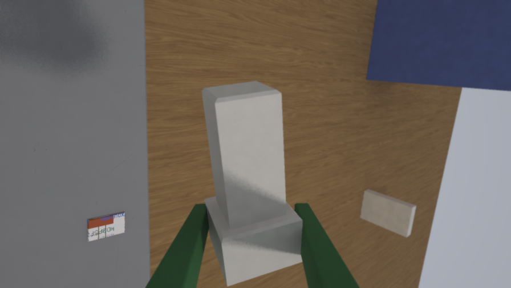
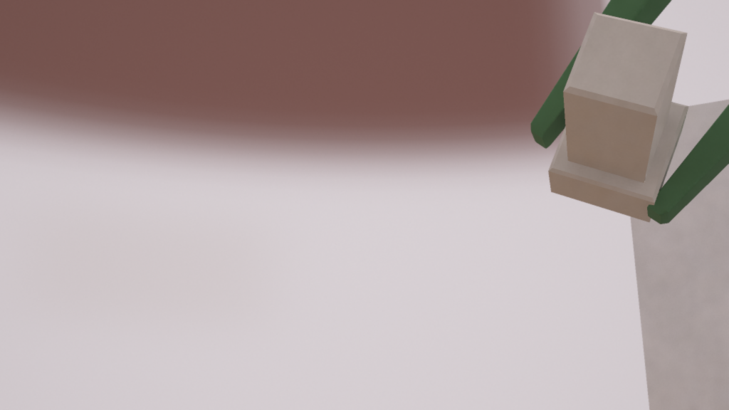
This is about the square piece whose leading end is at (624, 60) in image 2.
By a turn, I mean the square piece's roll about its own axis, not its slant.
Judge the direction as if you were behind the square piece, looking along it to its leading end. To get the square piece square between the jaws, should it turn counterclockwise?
yes
